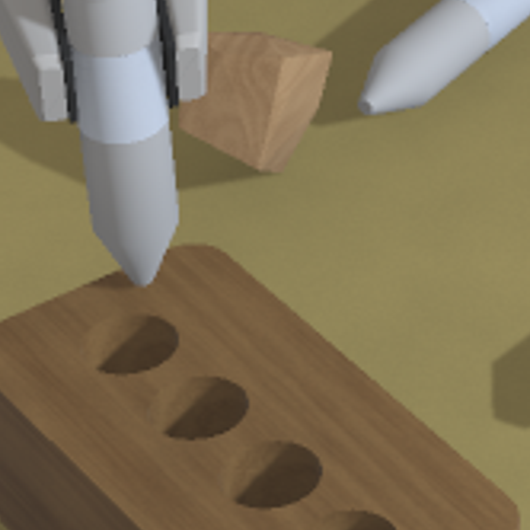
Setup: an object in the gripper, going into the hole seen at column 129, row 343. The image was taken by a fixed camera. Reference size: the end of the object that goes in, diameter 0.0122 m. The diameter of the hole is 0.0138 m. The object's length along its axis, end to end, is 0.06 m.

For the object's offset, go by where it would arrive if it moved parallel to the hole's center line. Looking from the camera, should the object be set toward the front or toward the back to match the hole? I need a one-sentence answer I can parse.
It should be set toward the front.

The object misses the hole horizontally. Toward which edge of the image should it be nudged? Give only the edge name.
left

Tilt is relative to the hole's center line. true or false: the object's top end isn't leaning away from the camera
true

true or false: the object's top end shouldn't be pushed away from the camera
false

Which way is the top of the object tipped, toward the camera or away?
toward
